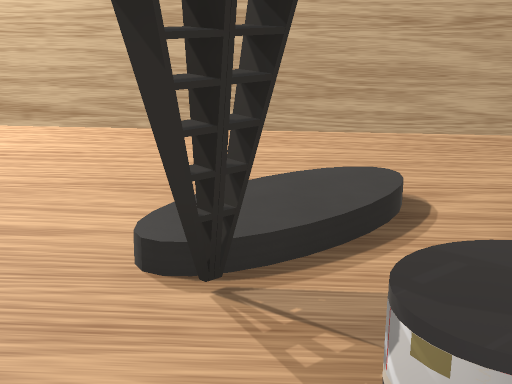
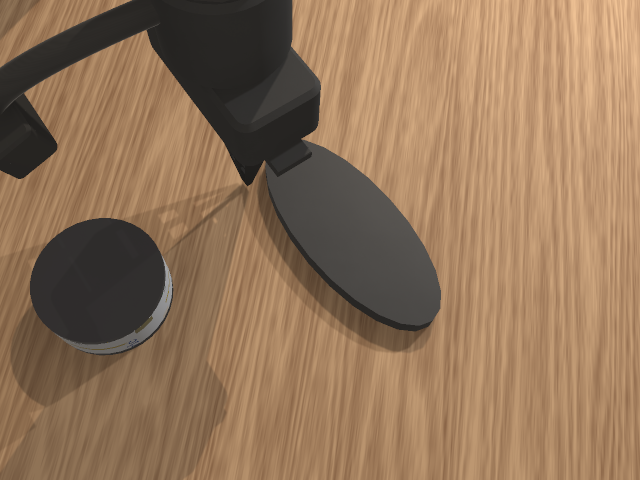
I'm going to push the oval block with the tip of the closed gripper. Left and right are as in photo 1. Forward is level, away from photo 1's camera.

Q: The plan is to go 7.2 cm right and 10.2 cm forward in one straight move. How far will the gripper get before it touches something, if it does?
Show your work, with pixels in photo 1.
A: Path of the gripper's tip: [210, 278] to [357, 204]
Height above the table: 0.5 cm to 0.5 cm
After 1.8 cm, a finger hits the oval block at [245, 236].
Answer: About 1.8 cm
